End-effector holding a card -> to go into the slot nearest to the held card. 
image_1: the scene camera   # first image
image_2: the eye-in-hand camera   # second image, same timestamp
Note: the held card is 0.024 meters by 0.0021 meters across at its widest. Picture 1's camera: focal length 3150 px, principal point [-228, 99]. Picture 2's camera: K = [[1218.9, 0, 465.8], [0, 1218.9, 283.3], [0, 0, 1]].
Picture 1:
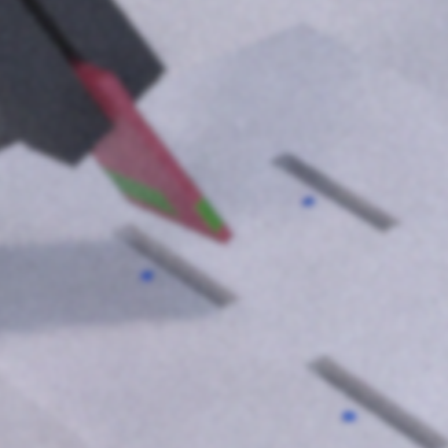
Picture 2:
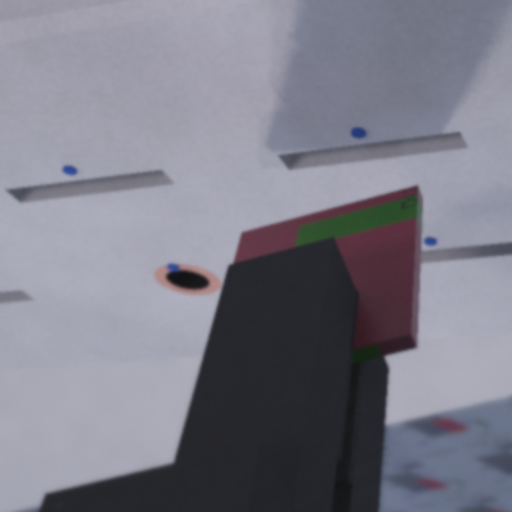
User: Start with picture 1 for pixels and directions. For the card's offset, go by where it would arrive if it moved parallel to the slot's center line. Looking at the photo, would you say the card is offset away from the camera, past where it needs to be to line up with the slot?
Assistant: No
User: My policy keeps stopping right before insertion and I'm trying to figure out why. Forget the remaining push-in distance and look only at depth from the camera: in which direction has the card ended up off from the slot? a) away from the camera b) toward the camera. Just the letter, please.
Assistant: b
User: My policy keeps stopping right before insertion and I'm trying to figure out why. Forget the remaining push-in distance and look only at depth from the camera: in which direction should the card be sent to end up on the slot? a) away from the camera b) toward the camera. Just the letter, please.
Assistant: a
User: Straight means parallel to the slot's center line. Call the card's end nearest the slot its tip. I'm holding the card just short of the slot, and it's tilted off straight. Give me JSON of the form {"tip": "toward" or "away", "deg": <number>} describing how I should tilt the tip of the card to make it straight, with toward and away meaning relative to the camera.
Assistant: {"tip": "toward", "deg": 5.8}
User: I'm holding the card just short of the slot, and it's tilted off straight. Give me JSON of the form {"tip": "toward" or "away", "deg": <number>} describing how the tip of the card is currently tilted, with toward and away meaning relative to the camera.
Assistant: {"tip": "away", "deg": 5.8}
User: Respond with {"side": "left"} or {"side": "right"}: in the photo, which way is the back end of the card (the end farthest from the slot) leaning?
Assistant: {"side": "left"}
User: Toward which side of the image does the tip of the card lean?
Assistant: Right
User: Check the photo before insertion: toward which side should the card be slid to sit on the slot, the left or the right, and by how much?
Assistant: The left, 1.4 mm
